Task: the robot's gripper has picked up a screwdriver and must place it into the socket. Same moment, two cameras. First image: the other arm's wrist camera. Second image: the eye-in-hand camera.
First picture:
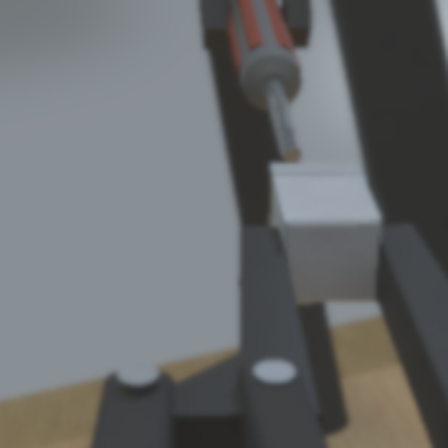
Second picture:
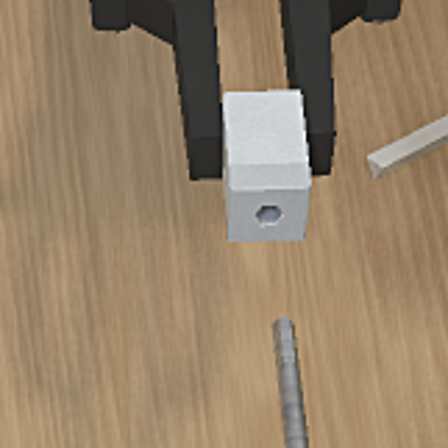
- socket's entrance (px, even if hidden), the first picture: (312, 199)
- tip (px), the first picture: (292, 156)
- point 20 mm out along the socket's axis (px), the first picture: (298, 157)
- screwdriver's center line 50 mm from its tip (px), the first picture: (267, 65)
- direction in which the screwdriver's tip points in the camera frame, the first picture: [0.01, 0.35, -0.94]
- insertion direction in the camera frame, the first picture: [0.00, 0.29, -0.96]
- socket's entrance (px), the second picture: (268, 216)
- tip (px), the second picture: (282, 323)
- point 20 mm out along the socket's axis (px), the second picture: (276, 305)
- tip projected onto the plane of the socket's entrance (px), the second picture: (273, 220)
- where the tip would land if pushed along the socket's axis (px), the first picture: (307, 205)
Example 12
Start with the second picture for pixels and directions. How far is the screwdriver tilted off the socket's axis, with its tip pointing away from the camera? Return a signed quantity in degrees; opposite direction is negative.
3.4
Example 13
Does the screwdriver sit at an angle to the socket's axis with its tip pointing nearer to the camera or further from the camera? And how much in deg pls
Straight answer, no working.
further, 3.4°
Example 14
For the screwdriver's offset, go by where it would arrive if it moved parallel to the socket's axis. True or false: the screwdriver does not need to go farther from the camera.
True
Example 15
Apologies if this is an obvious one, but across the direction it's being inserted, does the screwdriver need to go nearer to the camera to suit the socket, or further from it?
nearer
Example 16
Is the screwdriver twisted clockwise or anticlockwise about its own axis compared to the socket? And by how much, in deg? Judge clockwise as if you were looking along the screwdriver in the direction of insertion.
Unclear from this view: somewhere between 28.0° clockwise and 1.0° clockwise. I'd look again from closer, or from another side.
